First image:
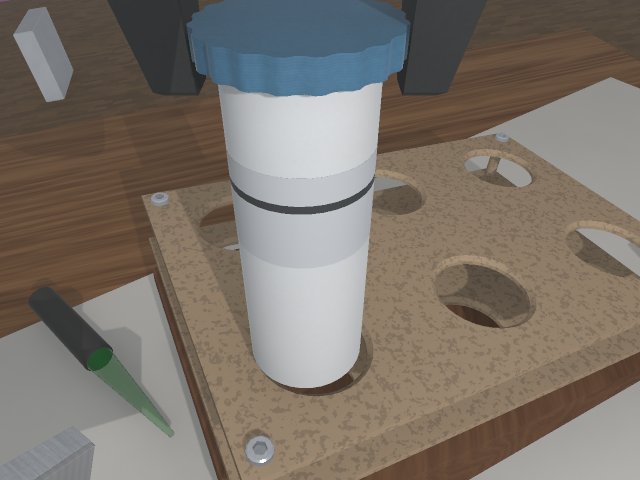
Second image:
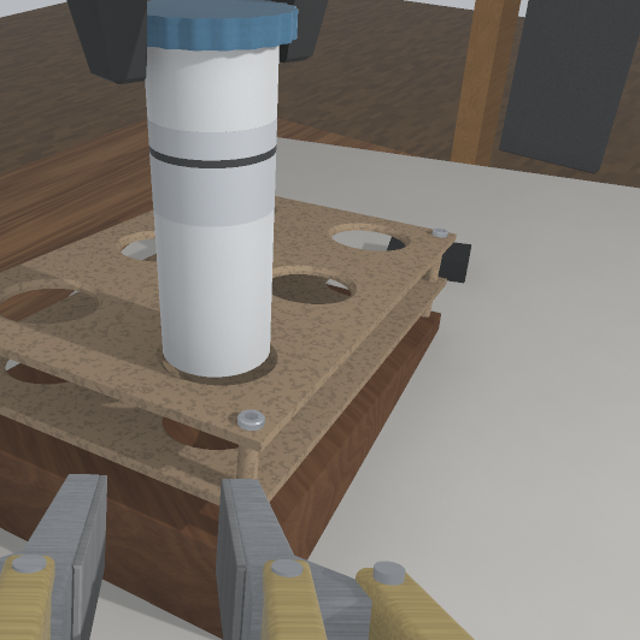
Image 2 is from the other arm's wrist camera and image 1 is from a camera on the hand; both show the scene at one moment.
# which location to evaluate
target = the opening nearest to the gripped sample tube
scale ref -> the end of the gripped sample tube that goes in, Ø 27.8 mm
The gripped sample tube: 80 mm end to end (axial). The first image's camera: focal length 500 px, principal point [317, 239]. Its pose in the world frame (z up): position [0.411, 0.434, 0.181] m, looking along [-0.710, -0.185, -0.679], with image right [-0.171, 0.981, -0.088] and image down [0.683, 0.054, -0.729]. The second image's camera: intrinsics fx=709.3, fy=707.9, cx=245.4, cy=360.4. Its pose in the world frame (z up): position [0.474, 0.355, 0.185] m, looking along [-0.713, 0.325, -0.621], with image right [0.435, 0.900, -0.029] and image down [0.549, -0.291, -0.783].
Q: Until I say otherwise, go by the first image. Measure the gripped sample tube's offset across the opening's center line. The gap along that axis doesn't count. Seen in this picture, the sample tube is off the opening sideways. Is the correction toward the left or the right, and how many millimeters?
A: Toward the right, 2 mm
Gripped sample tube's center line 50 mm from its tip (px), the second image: [213, 159]

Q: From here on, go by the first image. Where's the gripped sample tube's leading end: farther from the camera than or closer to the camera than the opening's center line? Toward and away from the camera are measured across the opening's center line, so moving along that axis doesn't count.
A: Closer

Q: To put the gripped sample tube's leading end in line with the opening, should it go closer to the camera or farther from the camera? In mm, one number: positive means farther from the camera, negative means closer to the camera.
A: 3
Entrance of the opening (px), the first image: [313, 343]
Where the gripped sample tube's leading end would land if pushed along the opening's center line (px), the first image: [305, 350]

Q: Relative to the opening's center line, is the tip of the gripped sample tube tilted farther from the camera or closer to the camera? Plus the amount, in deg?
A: Farther, 1°
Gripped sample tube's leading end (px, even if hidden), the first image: [306, 344]

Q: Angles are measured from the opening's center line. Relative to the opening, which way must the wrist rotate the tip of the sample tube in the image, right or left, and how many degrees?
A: Left, 4 degrees

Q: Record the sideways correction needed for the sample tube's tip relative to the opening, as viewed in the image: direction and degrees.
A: Left, 4°
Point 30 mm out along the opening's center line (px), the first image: [322, 258]
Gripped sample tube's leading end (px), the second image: [216, 350]
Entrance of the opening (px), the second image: [217, 353]
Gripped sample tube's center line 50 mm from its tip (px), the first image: [302, 181]
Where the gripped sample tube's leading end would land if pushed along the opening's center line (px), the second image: [216, 359]
